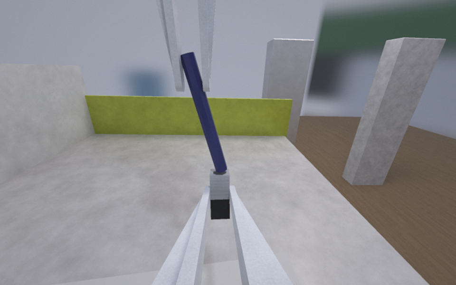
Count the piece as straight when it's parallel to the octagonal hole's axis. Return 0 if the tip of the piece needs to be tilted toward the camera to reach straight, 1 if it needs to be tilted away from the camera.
0
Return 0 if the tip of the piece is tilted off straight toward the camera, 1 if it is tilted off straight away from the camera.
1
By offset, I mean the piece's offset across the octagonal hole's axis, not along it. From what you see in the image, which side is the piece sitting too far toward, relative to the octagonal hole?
The right
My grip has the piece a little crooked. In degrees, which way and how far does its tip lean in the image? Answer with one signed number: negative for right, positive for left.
-14°
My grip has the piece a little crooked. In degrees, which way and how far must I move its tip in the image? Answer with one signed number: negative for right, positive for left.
14°
